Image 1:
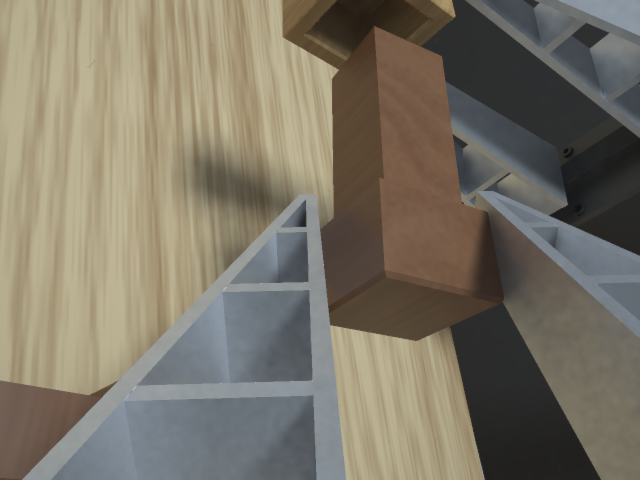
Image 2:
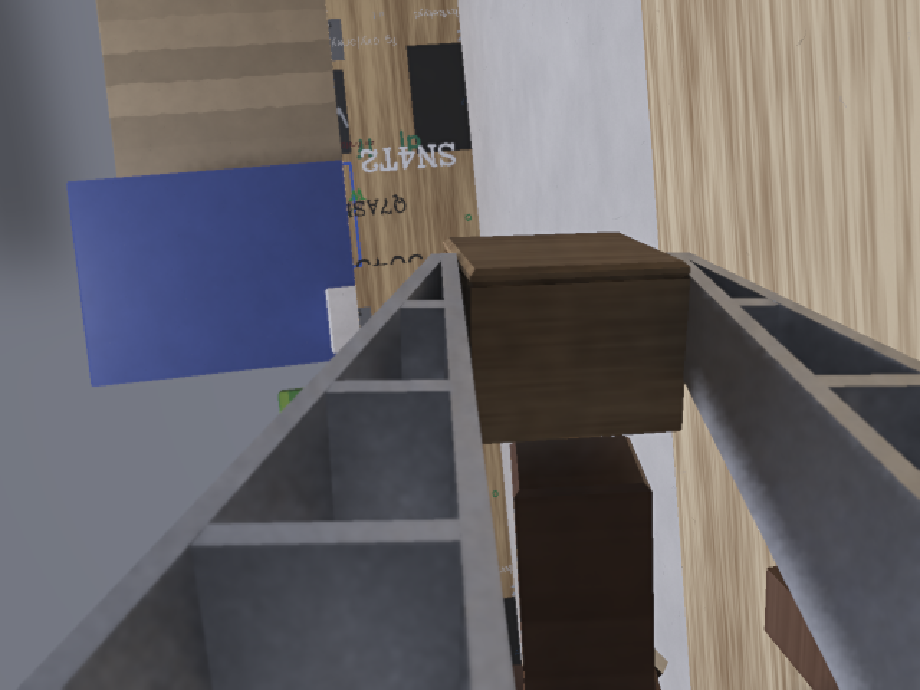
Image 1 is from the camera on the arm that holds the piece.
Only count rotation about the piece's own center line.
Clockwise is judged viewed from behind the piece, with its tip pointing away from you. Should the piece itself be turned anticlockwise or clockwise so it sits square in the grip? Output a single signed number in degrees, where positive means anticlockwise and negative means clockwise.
27.8

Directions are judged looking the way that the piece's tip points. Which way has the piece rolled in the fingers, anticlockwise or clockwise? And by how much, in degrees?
27.8° clockwise

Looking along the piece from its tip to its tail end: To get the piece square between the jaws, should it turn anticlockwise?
No
